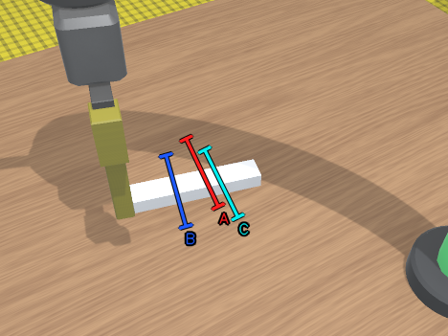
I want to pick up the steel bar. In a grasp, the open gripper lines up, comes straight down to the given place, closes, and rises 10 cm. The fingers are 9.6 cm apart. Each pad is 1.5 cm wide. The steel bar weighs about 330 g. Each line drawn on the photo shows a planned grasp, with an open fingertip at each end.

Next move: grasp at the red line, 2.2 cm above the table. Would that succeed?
No.
